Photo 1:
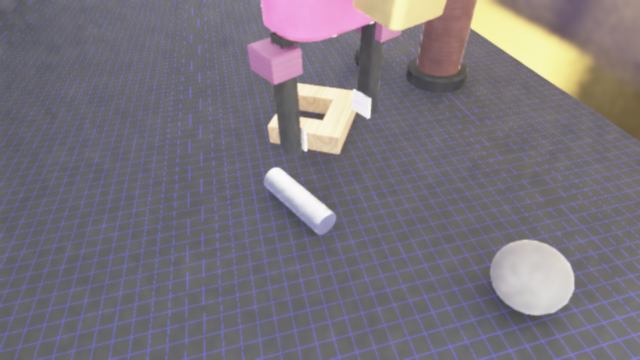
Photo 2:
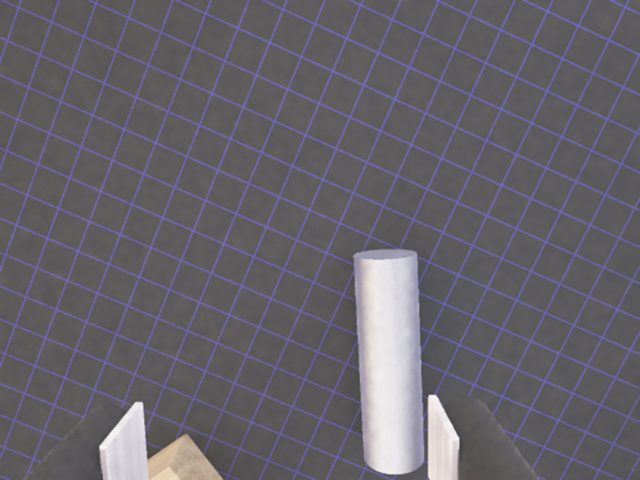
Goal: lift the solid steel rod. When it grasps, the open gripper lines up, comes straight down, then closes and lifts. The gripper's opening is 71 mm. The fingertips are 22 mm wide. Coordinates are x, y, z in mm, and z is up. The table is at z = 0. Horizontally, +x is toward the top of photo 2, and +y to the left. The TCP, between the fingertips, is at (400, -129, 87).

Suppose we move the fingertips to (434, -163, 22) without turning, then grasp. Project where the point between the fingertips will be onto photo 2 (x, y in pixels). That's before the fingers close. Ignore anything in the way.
(388, 262)

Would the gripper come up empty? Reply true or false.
true

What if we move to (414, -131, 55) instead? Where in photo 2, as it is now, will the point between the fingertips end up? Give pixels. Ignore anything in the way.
(302, 341)

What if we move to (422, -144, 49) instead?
(341, 312)

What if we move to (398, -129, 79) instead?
(289, 431)

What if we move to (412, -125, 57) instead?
(282, 349)

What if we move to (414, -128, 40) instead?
(293, 326)

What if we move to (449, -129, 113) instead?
(275, 263)

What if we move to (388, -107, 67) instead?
(219, 441)
